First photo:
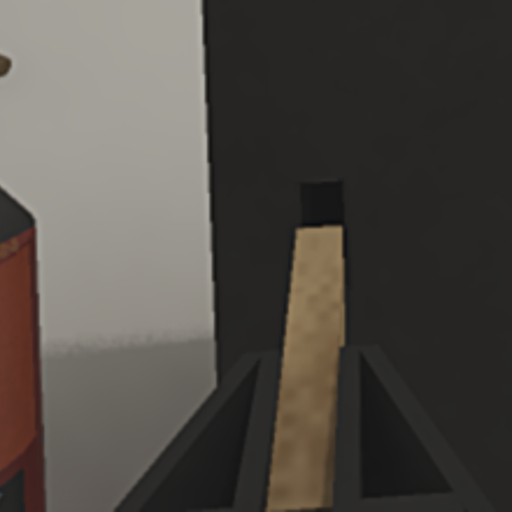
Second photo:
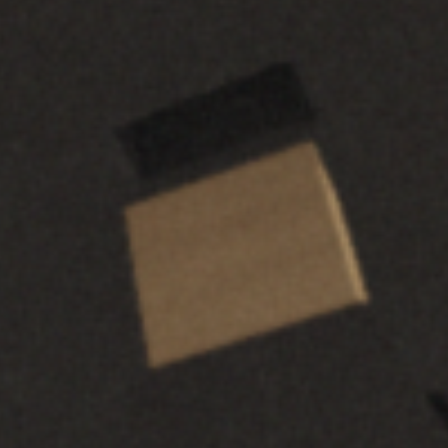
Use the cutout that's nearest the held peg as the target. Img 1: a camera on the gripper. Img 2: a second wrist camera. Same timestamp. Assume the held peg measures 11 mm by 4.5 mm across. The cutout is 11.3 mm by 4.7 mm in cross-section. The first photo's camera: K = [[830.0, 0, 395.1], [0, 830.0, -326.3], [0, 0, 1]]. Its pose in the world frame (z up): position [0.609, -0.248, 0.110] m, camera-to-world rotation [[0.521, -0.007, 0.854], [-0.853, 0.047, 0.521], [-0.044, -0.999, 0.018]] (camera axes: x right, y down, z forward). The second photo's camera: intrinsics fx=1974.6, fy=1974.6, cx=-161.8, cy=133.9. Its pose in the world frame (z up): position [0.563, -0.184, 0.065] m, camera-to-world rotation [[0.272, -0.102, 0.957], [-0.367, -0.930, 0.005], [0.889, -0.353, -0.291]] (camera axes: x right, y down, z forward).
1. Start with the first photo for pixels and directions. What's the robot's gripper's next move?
It's lined up and straight, so guide it straight in.
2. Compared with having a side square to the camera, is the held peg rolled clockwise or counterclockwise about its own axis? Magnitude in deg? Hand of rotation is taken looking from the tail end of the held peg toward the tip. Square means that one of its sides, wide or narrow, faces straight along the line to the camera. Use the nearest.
5° counterclockwise
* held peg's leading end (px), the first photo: (320, 283)
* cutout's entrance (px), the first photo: (323, 237)
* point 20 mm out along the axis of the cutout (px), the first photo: (314, 391)
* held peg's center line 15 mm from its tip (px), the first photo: (313, 410)
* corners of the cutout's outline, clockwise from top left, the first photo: (299, 186), (342, 183), (347, 287), (303, 291)
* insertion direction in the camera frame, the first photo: [-0.05, 0.02, 1.00]
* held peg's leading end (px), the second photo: (230, 203)
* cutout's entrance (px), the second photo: (214, 128)
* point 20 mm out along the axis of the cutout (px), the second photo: (265, 362)
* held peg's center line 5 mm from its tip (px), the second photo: (243, 261)
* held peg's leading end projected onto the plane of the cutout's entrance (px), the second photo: (213, 129)
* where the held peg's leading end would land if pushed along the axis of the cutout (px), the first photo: (323, 237)
